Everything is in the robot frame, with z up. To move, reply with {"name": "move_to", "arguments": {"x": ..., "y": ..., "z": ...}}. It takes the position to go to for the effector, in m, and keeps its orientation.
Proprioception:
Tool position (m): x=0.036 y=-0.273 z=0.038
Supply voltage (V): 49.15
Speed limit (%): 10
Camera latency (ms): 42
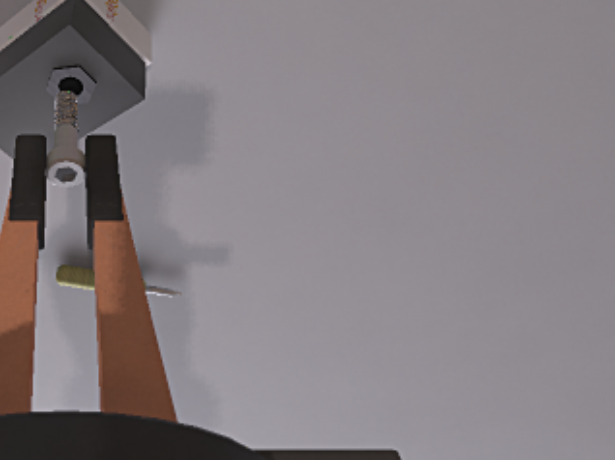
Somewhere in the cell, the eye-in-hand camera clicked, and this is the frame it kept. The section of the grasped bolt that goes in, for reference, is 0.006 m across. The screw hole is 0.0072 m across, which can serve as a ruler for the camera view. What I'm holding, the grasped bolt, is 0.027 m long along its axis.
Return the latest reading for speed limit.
10%
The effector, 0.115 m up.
{"name": "move_to", "arguments": {"x": 0.036, "y": -0.273, "z": 0.153}}
